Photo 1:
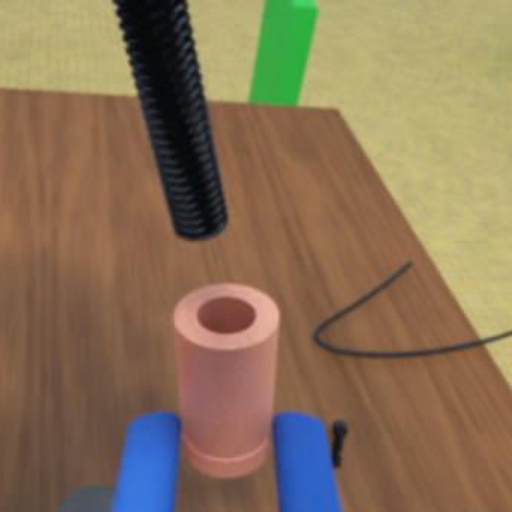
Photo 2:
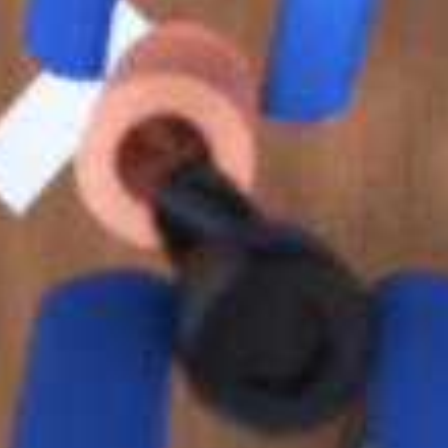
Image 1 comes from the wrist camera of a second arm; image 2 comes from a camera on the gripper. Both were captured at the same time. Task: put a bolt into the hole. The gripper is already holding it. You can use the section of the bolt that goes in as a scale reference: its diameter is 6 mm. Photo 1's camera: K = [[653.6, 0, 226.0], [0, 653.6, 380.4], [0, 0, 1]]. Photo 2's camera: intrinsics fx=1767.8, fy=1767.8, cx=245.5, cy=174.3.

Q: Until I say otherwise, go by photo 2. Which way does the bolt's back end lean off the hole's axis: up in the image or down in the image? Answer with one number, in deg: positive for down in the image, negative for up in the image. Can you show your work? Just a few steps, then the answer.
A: Tip at (195, 206)
30 mm back along its center line: (279, 342)
If it were straight, that would be at (165, 376)
The difference has a component of 30.9 px up in the image
At about 20.73 px/mm, that's 30.9 / 20.73 = 1.5 mm
Its back end leans asin(1.5 / 30) = 3° that way, so its tip points down in the image
Answer: -3
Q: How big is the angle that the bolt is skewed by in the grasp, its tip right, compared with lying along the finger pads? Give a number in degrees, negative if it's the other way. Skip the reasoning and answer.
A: -10
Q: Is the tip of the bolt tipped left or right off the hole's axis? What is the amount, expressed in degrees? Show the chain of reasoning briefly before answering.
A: Tip at (195, 206)
30 mm back along its center line: (279, 342)
If it were straight, that would be at (165, 376)
The difference has a component of 113.4 px right
At about 21.91 px/mm, that's 113.4 / 21.91 = 5.2 mm
Its back end leans asin(5.2 / 30) = 10° that way, so its tip points left
Answer: left, 10°
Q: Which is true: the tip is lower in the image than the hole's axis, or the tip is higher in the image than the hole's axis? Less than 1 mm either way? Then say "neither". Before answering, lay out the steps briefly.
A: Tip at (195, 206), hole at (164, 162)
Gap along the axis ≈ 12.2 mm
Pushed straight in, it lands at (203, 161)
Its miss has a component of 1.4 px up in the image
Scale that way ≈ 14.13 px/mm
Offset = 1.4 / 14.13 = 0.1 mm
Answer: neither
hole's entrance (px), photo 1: (226, 314)
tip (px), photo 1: (201, 225)
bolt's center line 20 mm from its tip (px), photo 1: (154, 20)
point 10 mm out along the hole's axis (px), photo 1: (226, 240)
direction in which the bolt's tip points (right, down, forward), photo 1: [0.16, 0.65, 0.74]
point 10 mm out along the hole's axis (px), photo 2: (154, 199)
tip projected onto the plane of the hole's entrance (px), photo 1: (204, 318)
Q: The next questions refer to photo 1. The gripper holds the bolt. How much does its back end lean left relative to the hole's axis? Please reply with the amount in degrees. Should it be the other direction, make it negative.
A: 9
